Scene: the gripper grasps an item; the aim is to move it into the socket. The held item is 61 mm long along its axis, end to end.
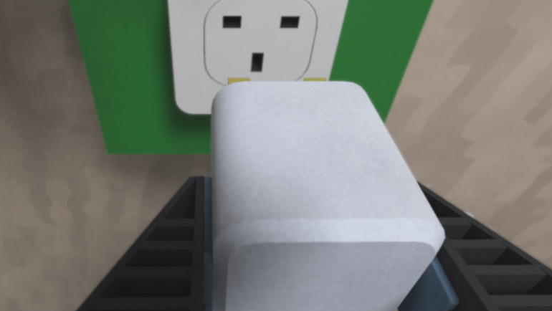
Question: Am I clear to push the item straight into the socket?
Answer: Yes. It's lined up and straight, so push it straight in.

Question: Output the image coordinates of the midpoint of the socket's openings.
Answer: (258, 45)

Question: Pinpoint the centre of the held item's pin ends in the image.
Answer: (272, 109)

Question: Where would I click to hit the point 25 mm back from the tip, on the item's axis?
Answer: (284, 165)

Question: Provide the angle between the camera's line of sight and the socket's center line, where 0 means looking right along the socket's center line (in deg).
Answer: 27

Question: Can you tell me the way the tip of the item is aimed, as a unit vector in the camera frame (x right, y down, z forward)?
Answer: [-0.01, -0.67, 0.74]

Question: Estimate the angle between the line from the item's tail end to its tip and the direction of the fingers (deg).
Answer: 1

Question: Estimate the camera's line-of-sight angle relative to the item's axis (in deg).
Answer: 37

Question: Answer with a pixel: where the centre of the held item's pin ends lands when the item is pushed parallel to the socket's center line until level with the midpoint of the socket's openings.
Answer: (258, 45)

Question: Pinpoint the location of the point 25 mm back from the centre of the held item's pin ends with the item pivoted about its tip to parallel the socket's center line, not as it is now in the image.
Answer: (284, 165)

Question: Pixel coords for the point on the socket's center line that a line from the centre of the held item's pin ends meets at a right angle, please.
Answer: (272, 109)
